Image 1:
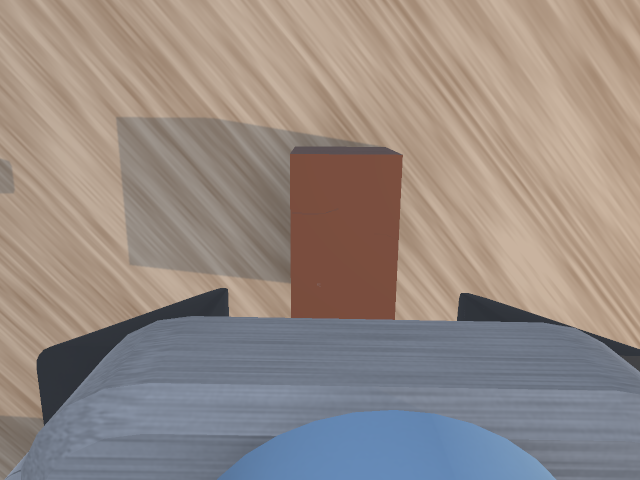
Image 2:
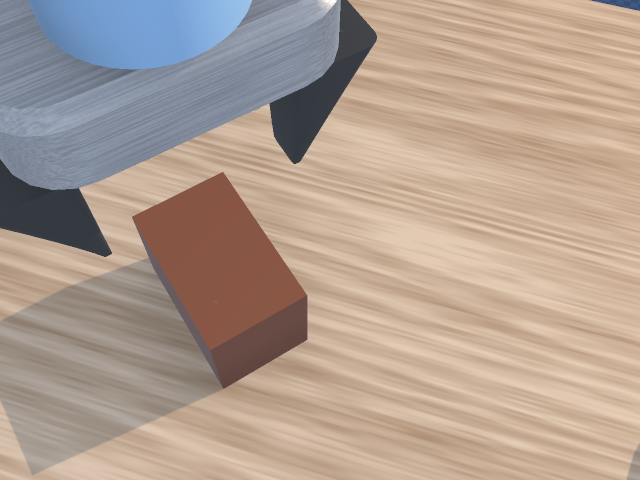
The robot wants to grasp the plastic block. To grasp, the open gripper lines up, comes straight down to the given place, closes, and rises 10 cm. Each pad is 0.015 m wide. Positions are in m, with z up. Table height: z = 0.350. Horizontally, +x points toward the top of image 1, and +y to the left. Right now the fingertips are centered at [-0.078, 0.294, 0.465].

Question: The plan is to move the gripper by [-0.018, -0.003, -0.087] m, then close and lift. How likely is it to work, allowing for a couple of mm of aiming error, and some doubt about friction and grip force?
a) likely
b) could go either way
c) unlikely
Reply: a

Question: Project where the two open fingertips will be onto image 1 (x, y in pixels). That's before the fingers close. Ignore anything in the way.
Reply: [267, 277] and [413, 280]

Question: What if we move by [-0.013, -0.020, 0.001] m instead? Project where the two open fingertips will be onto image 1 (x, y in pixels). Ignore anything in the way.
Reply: [292, 350] and [517, 354]

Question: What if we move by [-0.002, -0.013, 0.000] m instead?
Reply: [269, 315] and [497, 319]

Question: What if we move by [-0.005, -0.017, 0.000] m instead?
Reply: [284, 325] and [510, 329]
